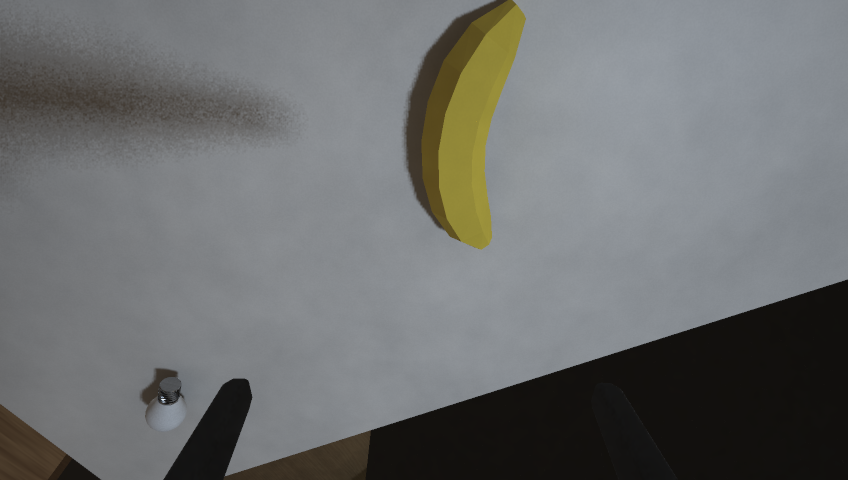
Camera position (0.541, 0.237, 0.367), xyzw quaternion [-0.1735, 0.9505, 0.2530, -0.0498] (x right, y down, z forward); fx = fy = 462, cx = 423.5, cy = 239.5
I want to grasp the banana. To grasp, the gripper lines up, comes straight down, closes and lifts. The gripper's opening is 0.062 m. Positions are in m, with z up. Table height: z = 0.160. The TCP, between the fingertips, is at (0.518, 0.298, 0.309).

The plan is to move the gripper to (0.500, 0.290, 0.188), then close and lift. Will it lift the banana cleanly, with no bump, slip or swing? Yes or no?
No
